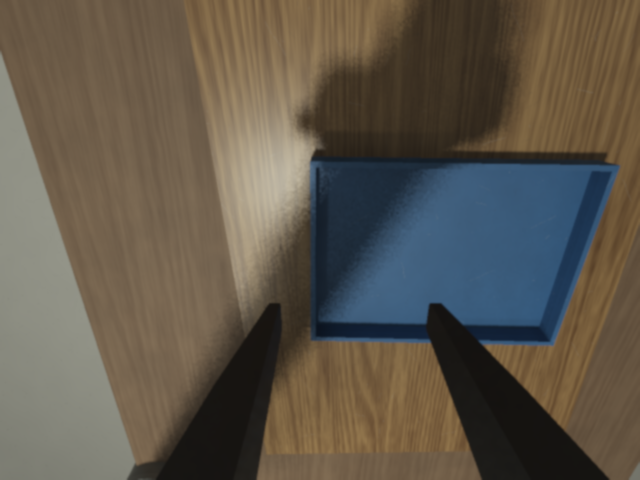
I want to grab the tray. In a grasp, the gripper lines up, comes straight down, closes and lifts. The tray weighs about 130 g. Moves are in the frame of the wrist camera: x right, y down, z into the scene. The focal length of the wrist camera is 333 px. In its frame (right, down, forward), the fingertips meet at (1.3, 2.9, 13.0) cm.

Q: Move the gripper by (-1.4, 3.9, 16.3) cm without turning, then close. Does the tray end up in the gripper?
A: Yes.

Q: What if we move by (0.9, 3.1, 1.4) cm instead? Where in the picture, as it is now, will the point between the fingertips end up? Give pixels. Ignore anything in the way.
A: (372, 379)

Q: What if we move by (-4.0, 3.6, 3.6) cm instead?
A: (267, 370)

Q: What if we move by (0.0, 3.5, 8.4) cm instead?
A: (340, 339)

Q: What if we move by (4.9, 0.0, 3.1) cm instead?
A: (447, 300)
